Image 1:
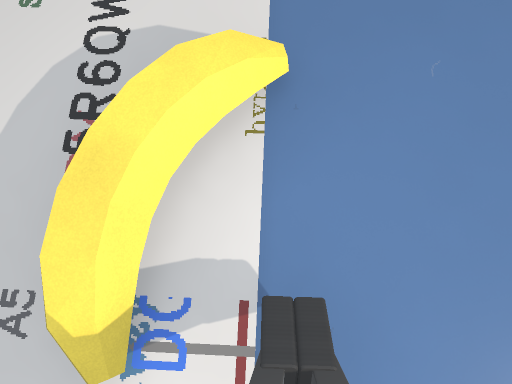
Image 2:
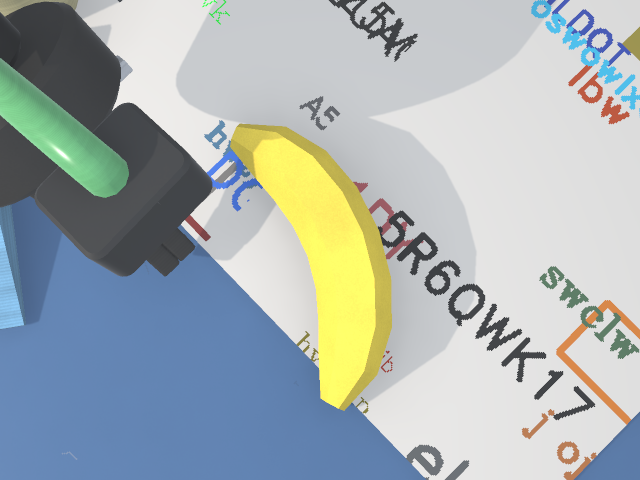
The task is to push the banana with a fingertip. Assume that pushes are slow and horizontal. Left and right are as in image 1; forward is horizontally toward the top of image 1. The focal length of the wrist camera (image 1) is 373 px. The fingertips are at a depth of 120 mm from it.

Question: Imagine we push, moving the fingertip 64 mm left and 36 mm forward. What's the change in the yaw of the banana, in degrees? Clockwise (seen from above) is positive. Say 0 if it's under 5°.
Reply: 25

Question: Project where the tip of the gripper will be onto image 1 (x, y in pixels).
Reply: [105, 204]

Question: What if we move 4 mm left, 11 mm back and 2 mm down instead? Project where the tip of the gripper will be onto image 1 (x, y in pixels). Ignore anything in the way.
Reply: [281, 347]

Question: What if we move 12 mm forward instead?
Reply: [291, 272]
